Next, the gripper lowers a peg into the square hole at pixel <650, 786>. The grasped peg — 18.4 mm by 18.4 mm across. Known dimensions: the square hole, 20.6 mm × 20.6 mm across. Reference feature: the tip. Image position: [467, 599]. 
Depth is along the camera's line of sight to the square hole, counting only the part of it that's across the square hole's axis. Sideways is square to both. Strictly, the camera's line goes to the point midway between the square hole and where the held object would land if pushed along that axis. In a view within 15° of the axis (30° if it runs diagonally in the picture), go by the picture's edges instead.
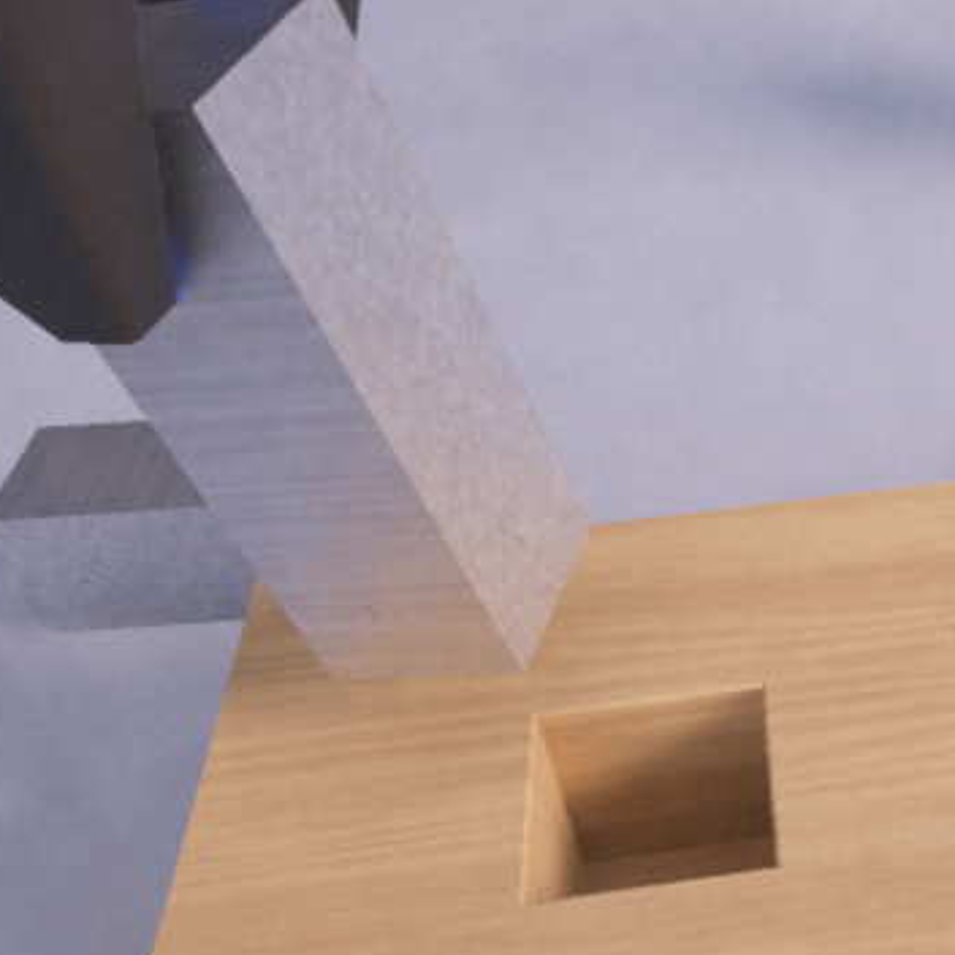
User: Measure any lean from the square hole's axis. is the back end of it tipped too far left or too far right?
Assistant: left

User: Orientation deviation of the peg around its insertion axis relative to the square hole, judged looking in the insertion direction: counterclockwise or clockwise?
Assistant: clockwise

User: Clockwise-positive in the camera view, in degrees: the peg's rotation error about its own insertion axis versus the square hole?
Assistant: 17.5°

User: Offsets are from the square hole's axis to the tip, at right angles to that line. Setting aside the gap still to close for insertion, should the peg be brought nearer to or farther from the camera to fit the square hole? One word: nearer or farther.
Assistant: nearer

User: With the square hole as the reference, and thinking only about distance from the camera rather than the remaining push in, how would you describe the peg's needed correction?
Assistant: Closer to the camera
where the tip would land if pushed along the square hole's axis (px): [491, 672]
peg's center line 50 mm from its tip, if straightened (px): [287, 66]
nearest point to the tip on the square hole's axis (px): [631, 712]
